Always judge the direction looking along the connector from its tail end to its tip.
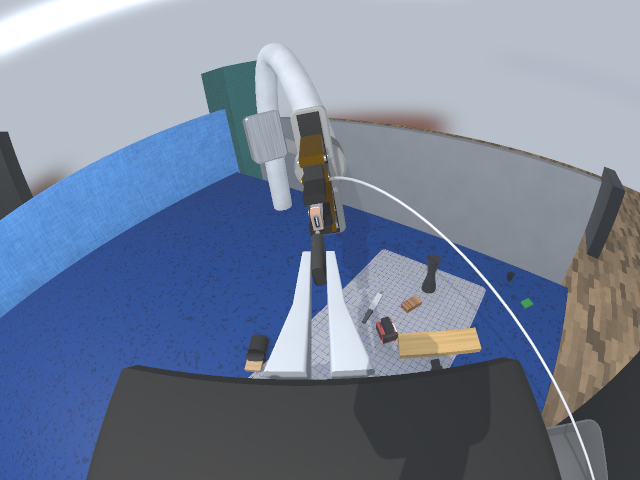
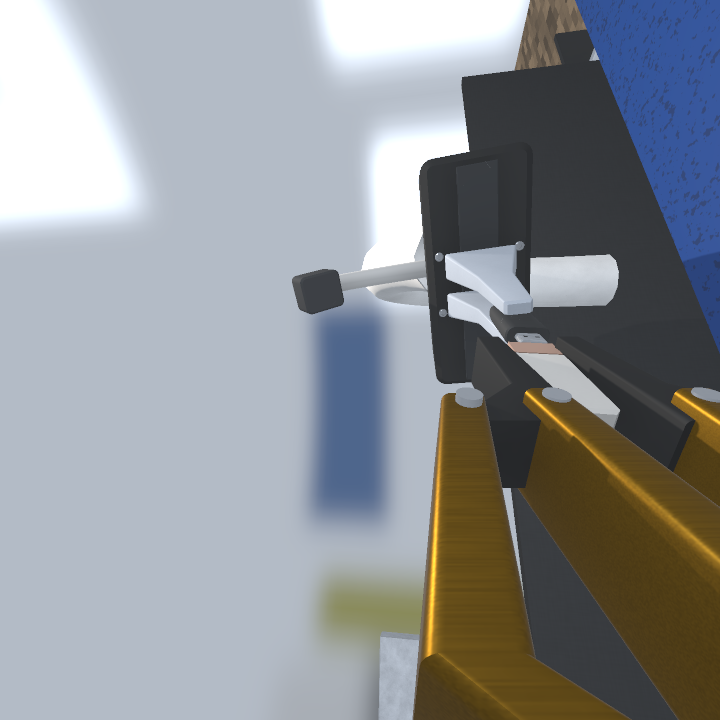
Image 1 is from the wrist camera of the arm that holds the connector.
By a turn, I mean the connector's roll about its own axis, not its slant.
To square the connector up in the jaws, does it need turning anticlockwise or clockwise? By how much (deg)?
9 deg clockwise
